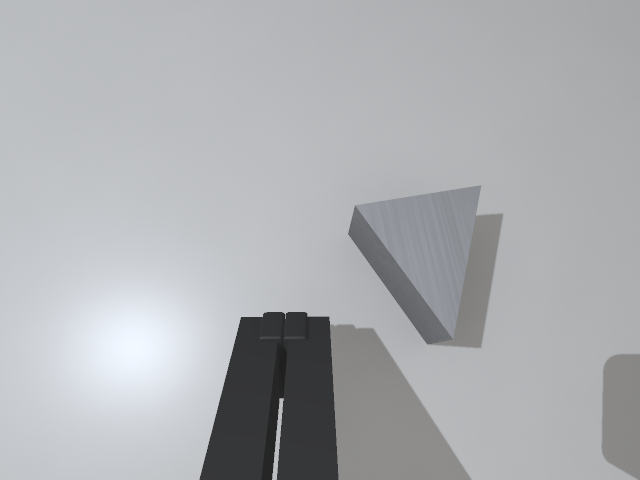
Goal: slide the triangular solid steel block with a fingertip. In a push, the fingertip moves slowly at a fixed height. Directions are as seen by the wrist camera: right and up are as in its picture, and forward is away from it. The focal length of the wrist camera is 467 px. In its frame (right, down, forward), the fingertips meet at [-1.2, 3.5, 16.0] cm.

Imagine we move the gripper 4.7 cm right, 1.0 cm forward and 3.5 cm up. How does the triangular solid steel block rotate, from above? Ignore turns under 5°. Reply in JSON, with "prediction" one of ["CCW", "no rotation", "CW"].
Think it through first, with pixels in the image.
The push goes from [286, 341] to [415, 239].
In the image, it goes mostly right.
The center of mass is at [418, 253]. Projected to the push's height, it's at [424, 246].
The push's line passes above the center of mass.
Pushing right, above the center of mass, turns it clockwise.
Answer: {"prediction": "CW"}
